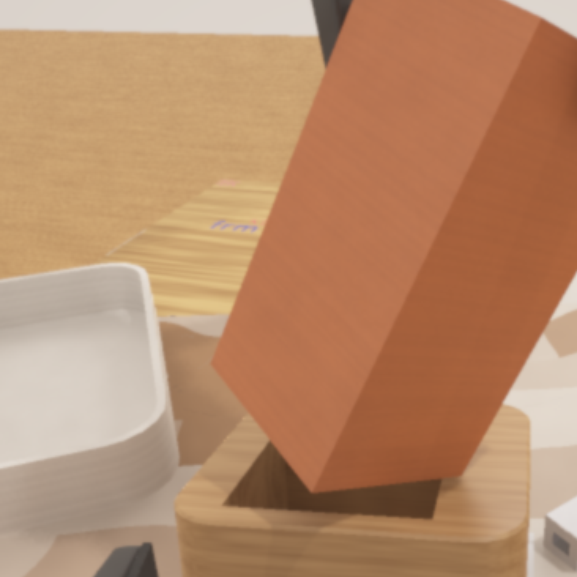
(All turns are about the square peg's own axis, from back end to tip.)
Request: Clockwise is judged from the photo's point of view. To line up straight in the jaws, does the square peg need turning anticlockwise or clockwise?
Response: Anticlockwise

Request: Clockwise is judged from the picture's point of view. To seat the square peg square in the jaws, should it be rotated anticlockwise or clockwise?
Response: Anticlockwise
